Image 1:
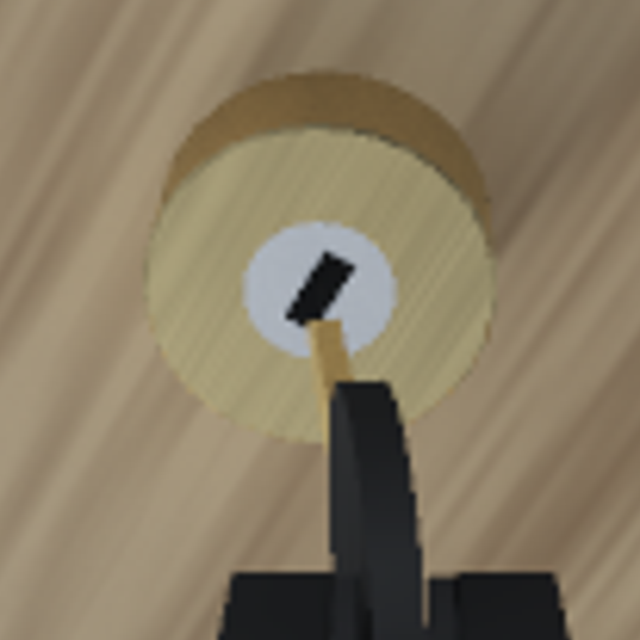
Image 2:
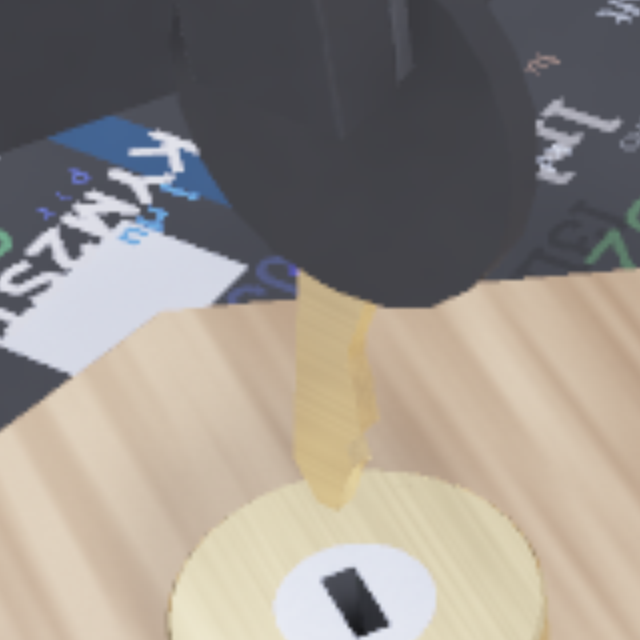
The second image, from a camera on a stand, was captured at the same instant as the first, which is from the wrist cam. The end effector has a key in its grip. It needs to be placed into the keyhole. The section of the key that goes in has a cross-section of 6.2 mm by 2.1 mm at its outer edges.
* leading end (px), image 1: (322,335)
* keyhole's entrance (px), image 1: (319,291)
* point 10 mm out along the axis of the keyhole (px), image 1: (315,345)
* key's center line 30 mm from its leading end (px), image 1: (368,564)
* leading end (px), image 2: (335,498)
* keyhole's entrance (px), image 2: (355,602)
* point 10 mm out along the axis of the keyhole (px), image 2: (341,508)
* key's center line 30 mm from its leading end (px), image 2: (349,154)
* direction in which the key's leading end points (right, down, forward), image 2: [-0.06, 0.68, 0.73]
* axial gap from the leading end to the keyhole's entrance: 10.1 mm
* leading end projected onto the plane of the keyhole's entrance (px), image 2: (349,593)
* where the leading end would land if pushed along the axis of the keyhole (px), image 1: (326,281)

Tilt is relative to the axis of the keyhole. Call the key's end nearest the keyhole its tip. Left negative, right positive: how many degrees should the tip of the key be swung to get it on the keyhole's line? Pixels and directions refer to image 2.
8°

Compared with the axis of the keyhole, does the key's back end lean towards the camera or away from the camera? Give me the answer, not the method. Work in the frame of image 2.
away

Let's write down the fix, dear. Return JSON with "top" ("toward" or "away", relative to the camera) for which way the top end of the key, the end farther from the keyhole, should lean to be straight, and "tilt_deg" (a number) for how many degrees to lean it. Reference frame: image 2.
{"top": "toward", "tilt_deg": 3}

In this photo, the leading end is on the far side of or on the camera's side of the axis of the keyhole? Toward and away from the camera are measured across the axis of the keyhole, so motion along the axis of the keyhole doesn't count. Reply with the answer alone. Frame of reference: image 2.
far side

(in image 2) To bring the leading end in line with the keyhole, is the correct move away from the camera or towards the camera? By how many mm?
towards, 1.0 mm

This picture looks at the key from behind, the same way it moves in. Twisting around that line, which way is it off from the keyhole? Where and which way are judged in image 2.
Counterclockwise.

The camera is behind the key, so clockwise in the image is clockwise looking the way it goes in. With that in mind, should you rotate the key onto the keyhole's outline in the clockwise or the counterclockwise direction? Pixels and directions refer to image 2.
Rotate it in the clockwise direction.
